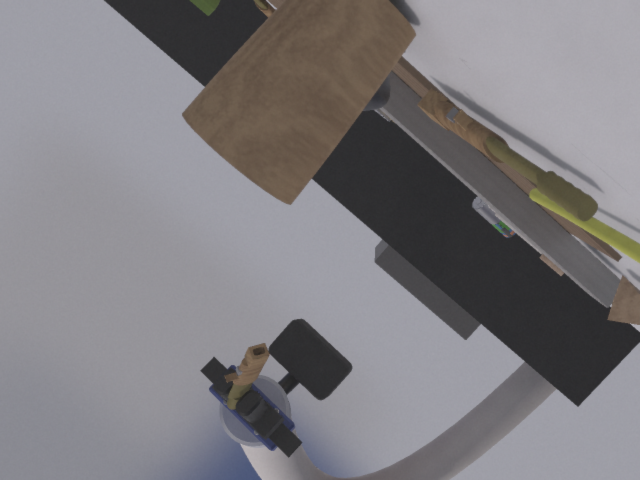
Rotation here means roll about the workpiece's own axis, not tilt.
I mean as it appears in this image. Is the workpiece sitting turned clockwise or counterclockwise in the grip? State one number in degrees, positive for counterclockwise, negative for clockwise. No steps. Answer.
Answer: -25.8
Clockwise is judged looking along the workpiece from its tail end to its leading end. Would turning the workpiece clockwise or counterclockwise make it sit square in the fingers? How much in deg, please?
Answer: 25.8° clockwise
